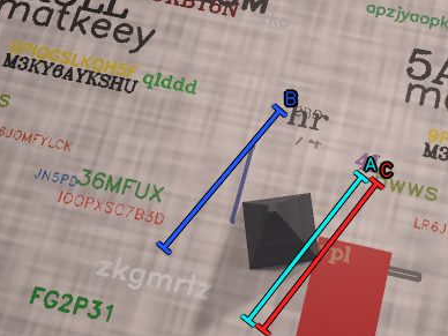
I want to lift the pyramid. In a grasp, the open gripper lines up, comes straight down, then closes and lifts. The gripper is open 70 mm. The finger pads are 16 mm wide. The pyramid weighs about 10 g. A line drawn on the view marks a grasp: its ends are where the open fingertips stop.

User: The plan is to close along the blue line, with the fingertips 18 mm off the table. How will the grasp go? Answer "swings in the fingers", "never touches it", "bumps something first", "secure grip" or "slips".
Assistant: never touches it
